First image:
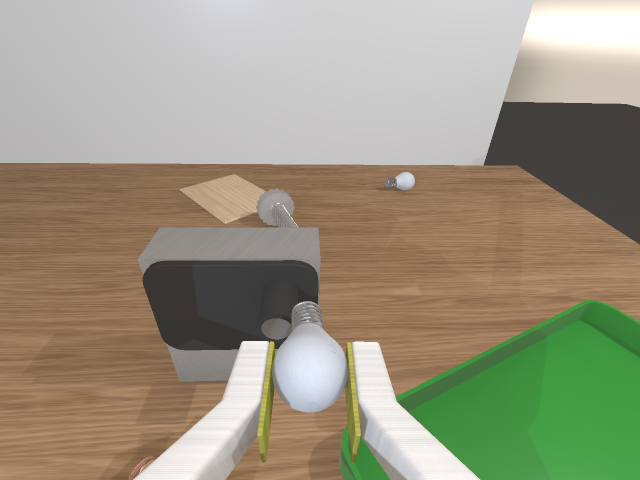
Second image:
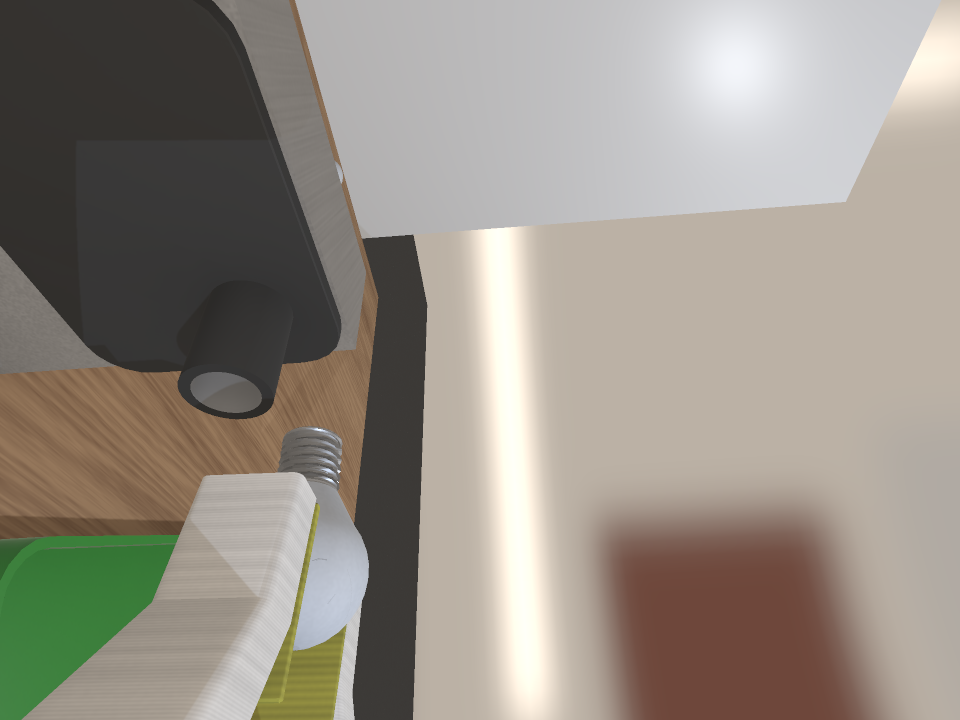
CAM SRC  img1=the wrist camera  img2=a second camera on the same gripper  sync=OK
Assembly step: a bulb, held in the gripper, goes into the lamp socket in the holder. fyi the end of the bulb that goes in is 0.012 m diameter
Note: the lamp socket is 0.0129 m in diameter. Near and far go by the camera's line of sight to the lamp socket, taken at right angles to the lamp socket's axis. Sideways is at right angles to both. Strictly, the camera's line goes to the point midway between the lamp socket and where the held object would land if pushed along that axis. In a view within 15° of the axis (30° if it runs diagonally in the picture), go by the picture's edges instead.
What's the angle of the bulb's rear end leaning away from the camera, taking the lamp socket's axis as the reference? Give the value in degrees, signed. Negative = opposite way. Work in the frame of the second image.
1
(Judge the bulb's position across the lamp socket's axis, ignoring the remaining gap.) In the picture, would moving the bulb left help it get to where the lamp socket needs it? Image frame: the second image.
Yes
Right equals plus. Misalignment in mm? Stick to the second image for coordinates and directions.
17.7 mm
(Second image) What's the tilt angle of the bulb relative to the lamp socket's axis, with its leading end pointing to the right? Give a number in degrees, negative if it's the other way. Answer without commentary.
-3
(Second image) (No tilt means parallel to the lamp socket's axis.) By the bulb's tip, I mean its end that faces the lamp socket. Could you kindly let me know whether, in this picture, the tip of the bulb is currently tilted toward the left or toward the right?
The tip is tilted toward the left.
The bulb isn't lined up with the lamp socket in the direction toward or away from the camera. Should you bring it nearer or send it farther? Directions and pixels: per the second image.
Nearer
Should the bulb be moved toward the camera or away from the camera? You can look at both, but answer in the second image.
toward the camera
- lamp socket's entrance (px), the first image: (276, 329)
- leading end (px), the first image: (306, 311)
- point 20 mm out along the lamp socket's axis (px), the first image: (273, 370)
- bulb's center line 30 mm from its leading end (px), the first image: (310, 379)
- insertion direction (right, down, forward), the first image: [-0.04, -0.55, 0.84]
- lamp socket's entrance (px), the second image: (226, 393)
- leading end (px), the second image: (313, 440)
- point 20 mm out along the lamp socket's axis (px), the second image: (198, 488)
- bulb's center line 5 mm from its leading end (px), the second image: (310, 462)
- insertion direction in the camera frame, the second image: [-0.03, -0.76, 0.64]
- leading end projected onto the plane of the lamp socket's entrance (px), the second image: (315, 425)
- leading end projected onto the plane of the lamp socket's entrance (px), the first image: (306, 305)
